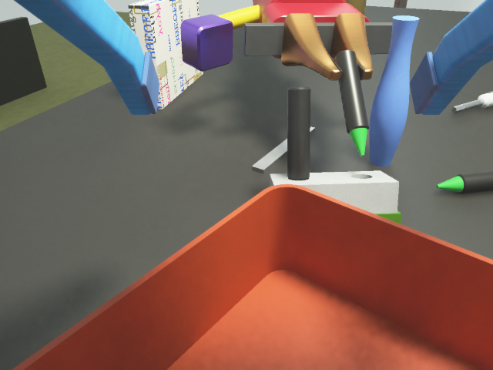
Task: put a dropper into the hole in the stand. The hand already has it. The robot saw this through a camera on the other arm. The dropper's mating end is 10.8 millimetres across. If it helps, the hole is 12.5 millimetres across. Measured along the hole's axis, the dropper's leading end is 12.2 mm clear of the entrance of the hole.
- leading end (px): [362, 155]
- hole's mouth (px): [361, 176]
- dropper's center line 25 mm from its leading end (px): [355, 116]
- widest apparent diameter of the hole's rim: 22 px
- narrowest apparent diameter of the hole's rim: 5 px
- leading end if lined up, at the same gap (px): [362, 155]

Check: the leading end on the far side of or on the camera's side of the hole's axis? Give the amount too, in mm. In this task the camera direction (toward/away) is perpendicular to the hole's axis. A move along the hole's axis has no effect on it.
Hard to tell from this view: probably between 5 mm to the camera's side and 7 mm to the far side. I'd look again from closer, or from another side.

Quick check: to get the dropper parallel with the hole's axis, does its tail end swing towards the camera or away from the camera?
towards

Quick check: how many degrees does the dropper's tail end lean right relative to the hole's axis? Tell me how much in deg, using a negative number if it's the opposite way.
-11

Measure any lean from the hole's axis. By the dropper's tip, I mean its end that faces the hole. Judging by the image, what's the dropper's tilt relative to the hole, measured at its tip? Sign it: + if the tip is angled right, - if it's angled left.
11°
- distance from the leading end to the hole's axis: 2 mm
